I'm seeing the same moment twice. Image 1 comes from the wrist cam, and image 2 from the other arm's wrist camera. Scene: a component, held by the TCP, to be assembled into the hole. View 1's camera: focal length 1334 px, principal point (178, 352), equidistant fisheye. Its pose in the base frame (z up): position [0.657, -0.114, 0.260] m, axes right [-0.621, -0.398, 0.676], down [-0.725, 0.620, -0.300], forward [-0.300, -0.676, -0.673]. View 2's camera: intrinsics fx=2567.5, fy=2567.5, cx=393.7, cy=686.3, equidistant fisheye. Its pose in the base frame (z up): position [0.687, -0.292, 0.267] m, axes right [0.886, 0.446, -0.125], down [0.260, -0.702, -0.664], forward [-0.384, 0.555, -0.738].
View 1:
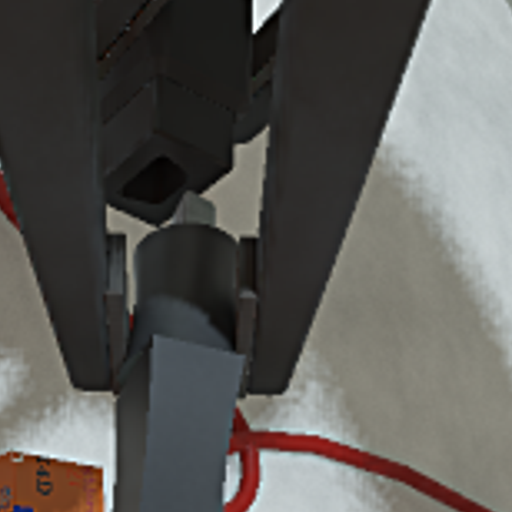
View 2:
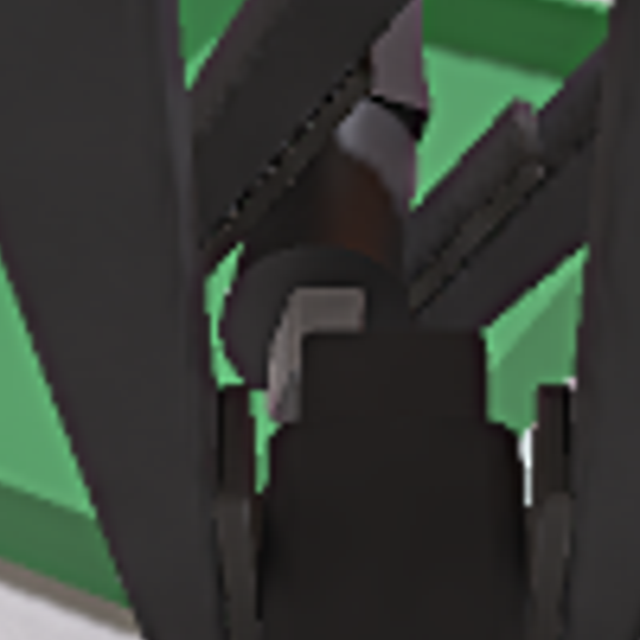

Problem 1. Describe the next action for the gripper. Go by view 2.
Tilt the component's back end 2 degrees to the left, pivoting on its tip. Turn it 19 degrees clockwise, as seen from its back end. Shift the component 4.5 mm to the right. Then guide it straight in.
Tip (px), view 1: (192, 212)
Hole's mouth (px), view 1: (156, 183)
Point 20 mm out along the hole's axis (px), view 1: (143, 366)
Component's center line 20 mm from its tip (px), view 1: (176, 392)
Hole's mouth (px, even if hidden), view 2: (394, 415)
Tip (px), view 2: (308, 401)
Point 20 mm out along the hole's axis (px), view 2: (394, 171)
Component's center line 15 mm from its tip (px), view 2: (324, 216)
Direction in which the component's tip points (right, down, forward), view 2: [-0.04, 0.78, -0.63]
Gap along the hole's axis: 1.2 mm
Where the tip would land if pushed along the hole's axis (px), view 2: (307, 418)
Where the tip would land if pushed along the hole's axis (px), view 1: (193, 202)
